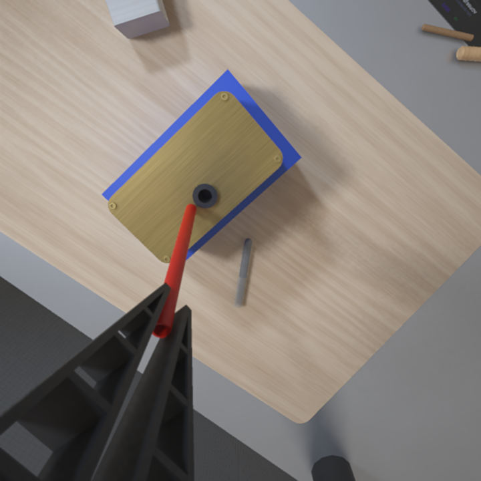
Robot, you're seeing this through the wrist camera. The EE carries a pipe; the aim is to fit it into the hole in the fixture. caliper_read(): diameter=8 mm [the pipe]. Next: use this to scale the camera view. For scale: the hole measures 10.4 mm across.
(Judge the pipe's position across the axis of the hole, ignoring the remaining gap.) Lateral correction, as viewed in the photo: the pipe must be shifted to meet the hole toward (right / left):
Right

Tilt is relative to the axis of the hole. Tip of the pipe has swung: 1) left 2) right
1

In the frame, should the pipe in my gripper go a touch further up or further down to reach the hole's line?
up

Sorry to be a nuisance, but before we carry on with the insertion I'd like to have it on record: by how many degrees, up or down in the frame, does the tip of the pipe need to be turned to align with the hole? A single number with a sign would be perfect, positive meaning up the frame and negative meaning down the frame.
-10°

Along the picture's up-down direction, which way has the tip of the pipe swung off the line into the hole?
Upward
